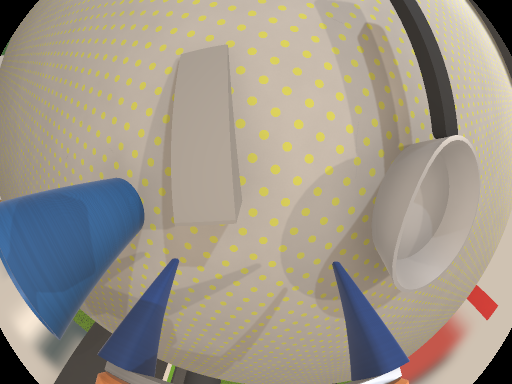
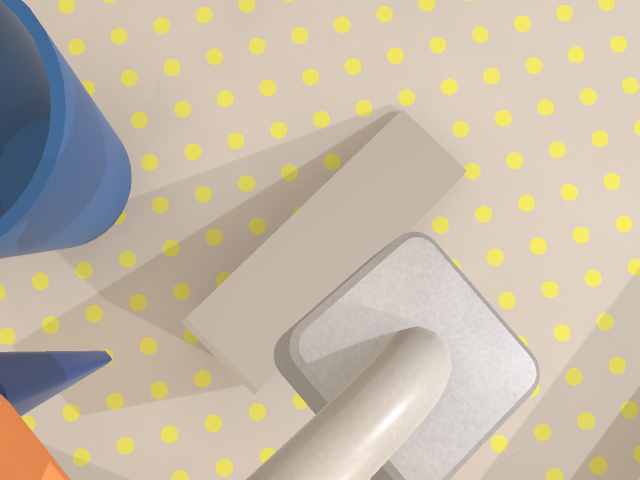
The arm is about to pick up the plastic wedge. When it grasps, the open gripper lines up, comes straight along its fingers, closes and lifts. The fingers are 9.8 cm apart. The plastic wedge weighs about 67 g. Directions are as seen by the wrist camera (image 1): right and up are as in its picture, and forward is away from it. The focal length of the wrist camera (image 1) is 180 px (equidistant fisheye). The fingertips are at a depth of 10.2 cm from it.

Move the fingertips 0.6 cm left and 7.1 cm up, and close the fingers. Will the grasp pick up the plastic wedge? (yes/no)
yes

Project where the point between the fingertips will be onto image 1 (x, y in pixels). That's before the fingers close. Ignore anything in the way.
(244, 146)

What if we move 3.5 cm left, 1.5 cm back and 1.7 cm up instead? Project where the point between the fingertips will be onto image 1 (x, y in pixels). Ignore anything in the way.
(188, 244)
